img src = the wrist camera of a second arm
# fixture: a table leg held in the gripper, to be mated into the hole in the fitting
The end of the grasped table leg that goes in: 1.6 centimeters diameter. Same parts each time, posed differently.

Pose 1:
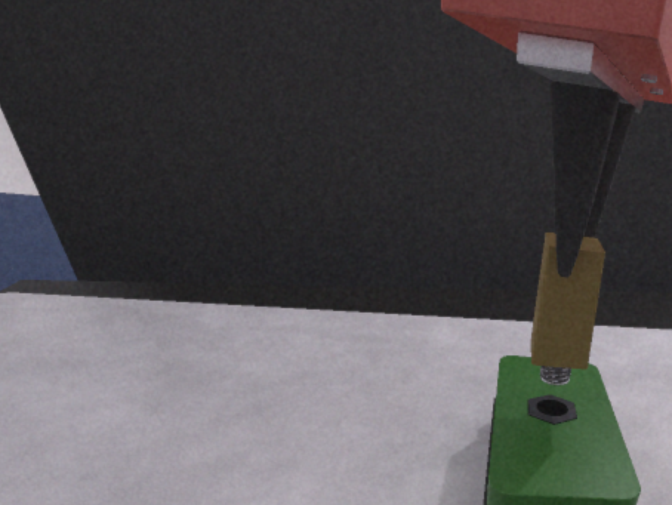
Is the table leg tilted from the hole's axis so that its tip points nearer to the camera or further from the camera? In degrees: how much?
4 degrees further
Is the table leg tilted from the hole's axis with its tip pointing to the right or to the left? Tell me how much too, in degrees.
0 degrees
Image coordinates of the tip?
(554, 378)
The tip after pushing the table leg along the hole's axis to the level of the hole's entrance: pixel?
(550, 405)

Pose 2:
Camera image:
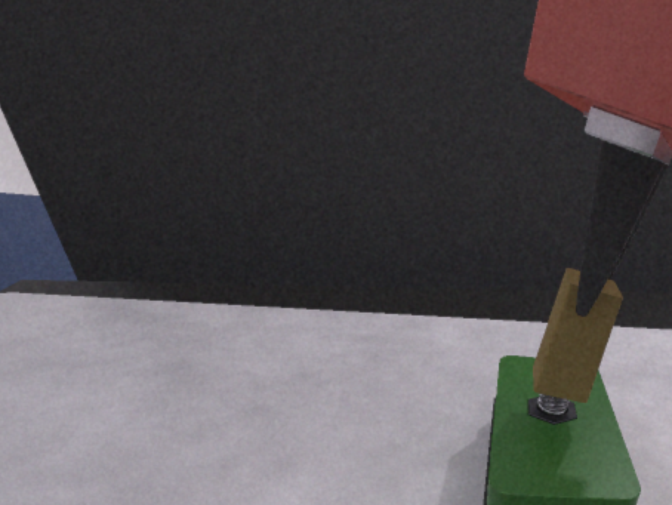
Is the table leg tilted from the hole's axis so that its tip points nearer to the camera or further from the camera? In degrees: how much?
2 degrees further
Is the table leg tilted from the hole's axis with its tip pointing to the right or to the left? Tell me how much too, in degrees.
9 degrees left
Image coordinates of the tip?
(551, 406)
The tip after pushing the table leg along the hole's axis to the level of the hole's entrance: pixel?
(550, 410)

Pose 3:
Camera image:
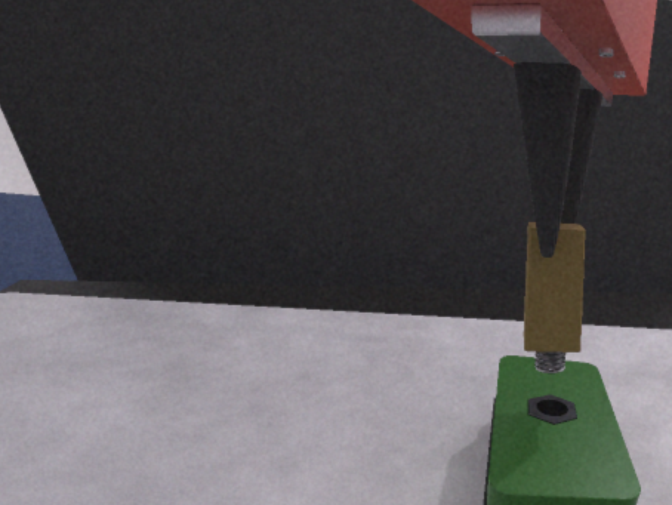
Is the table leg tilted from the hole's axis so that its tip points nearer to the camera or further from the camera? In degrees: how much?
1 degree nearer
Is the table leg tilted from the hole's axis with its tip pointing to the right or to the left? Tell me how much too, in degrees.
5 degrees right
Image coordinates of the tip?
(549, 367)
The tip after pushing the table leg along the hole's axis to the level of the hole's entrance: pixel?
(545, 401)

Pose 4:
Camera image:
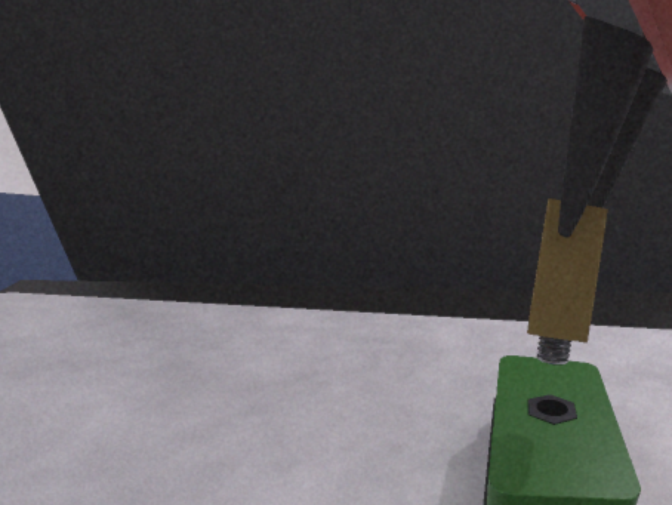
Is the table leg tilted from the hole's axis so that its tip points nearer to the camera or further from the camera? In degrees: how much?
6 degrees nearer
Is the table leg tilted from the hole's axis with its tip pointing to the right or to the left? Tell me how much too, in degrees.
1 degree left
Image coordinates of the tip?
(552, 359)
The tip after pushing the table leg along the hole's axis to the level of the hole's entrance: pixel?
(544, 414)

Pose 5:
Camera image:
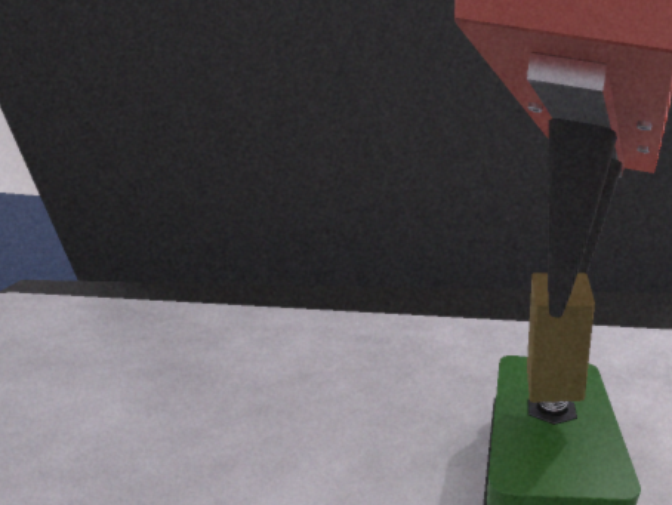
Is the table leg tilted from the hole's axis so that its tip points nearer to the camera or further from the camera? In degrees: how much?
18 degrees further
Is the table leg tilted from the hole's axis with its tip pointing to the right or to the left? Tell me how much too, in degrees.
3 degrees right
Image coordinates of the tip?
(553, 400)
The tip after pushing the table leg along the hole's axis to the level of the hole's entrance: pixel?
(552, 407)

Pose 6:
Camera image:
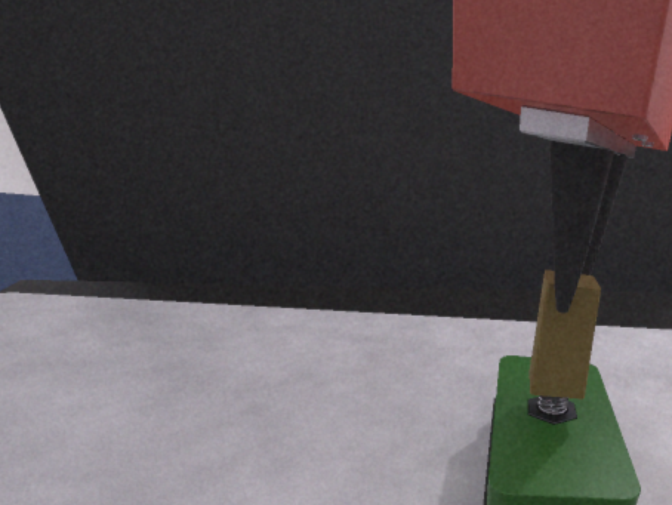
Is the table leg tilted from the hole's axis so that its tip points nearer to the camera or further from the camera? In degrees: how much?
0 degrees
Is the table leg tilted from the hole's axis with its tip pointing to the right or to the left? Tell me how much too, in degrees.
0 degrees
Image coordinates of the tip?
(552, 407)
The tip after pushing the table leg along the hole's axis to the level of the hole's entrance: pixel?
(552, 407)

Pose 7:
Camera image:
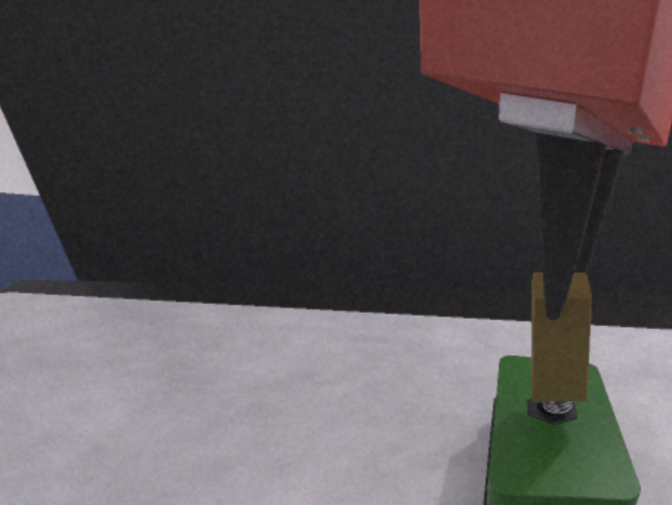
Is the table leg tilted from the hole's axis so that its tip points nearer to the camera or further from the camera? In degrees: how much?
12 degrees further
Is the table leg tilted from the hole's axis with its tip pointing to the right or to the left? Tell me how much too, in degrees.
6 degrees right
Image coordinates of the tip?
(557, 404)
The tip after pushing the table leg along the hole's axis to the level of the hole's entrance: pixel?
(556, 409)

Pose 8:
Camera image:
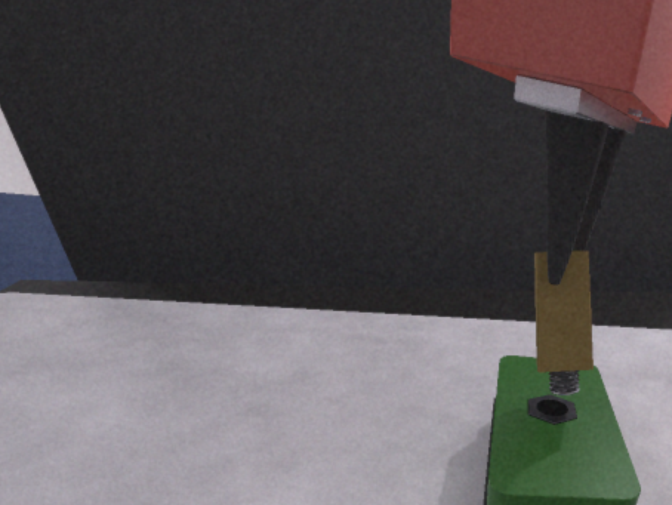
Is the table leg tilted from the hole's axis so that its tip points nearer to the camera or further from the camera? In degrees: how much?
11 degrees nearer
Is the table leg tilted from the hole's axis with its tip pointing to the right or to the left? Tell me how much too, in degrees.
11 degrees right
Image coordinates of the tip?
(564, 391)
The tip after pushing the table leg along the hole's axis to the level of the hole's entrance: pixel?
(561, 408)
